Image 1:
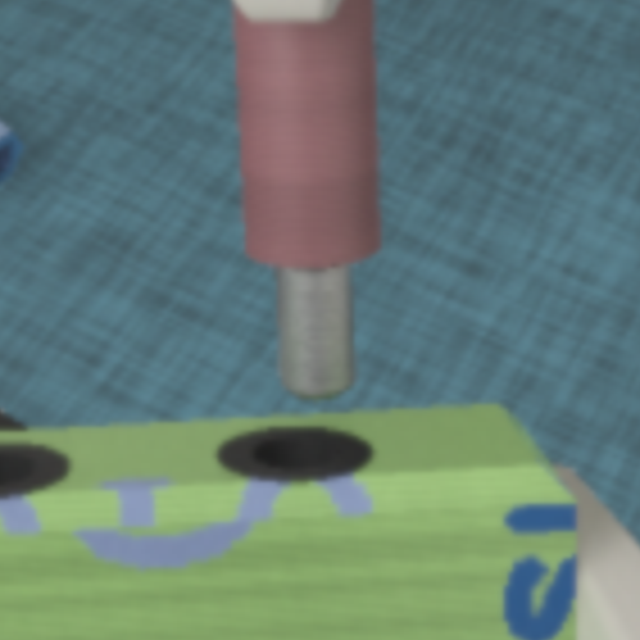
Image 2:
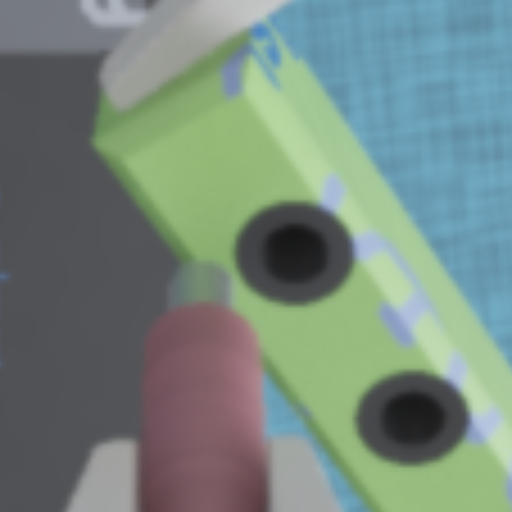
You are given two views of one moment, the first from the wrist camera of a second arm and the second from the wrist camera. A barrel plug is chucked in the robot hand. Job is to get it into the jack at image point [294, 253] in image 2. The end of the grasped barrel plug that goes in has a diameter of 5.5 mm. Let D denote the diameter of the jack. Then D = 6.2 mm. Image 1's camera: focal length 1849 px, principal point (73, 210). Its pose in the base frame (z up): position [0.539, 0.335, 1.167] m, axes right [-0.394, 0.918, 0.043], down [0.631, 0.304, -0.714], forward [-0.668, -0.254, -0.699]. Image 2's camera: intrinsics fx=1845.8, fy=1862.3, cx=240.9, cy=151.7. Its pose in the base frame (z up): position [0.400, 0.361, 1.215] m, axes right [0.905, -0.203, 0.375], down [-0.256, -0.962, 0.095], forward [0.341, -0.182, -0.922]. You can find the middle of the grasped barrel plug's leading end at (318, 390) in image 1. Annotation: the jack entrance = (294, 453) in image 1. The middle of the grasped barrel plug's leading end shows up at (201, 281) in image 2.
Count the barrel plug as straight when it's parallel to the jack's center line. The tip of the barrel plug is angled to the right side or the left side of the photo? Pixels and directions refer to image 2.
It is angled to the left side.
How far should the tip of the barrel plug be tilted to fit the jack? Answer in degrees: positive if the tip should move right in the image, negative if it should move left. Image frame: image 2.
+2°
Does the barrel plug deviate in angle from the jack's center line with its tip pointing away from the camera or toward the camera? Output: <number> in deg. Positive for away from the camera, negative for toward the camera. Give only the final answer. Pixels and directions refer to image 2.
0
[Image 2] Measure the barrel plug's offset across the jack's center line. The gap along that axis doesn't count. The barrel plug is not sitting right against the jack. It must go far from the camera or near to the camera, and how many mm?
Near to the camera, by 2.1 mm.
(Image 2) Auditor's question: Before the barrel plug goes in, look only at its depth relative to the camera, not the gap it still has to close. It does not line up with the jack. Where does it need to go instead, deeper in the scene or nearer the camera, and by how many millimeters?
Nearer the camera, 2.1 mm
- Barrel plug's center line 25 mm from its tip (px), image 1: (305, 55)
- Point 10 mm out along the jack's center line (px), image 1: (290, 315)
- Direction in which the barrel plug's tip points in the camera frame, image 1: [0.07, 0.96, 0.27]
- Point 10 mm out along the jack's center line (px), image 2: (295, 316)
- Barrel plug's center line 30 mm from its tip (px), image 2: (204, 496)
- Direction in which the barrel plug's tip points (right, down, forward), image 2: [-0.02, -0.47, 0.88]
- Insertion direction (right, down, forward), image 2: [0.02, -0.47, 0.88]
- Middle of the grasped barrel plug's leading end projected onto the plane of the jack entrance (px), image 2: (202, 271)
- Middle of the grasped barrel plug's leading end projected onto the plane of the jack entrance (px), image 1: (319, 412)
